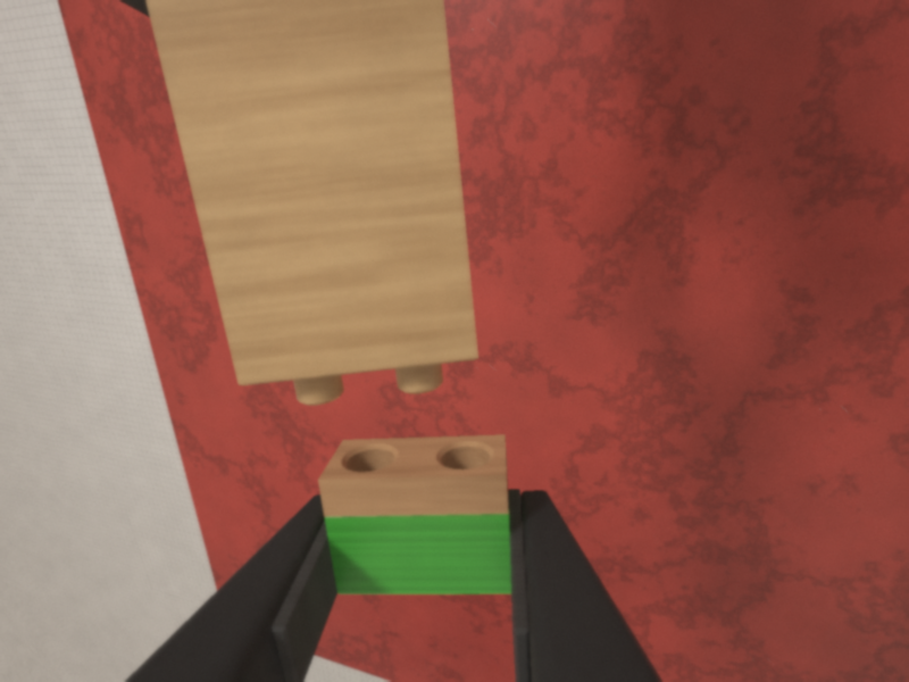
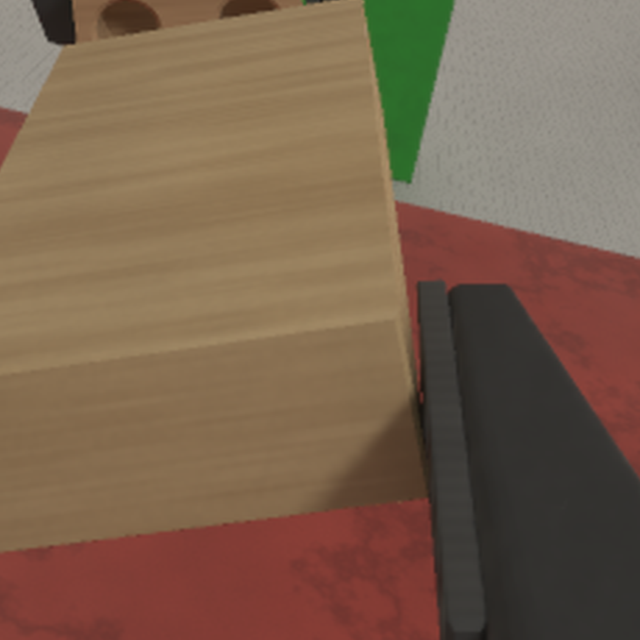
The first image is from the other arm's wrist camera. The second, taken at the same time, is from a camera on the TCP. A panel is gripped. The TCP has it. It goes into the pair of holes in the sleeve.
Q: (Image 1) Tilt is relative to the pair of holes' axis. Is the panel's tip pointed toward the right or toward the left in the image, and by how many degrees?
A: Toward the right, 2°

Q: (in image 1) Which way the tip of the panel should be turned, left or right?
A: It should be turned to the left.

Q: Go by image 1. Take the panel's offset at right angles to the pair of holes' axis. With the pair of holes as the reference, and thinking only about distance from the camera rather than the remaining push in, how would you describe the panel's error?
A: Further from the camera than the target

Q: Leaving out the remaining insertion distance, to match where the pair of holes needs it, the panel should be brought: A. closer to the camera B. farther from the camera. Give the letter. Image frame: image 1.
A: A

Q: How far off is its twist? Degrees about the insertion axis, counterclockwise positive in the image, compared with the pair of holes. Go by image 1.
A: +7

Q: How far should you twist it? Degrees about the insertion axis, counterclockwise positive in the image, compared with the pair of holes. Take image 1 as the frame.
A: -7

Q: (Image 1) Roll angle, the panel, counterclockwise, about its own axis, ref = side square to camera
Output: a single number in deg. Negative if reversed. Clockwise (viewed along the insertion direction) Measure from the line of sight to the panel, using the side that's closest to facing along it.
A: -10

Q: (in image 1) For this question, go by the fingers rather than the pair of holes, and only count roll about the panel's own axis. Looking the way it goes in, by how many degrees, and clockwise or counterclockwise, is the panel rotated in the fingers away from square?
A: It's rotated 7° counterclockwise away from square.

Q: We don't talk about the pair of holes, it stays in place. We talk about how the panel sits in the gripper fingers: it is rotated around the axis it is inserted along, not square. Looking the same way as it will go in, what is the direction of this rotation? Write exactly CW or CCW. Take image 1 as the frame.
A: CCW

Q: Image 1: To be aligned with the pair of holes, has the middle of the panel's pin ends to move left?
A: no
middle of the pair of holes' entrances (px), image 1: (417, 455)
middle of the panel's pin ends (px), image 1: (371, 391)
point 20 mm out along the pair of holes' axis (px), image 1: (405, 350)
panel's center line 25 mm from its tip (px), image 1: (347, 247)
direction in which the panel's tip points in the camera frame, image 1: [0.10, 0.95, 0.28]
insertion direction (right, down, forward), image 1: [0.08, 0.96, 0.28]
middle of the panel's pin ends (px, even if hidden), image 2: (227, 60)
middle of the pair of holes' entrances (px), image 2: (187, 29)
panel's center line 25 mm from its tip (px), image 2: (212, 145)
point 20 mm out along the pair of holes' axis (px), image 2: (168, 87)
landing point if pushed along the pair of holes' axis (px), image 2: (235, 24)
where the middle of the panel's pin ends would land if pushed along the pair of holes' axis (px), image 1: (380, 457)

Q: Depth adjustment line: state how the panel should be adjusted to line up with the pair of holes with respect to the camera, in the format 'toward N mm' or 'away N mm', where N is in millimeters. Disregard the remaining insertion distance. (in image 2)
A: away 2.6 mm

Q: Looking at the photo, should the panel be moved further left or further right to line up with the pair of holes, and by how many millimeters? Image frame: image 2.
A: Further left, 6.2 mm

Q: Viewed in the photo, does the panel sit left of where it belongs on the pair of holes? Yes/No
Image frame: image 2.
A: No
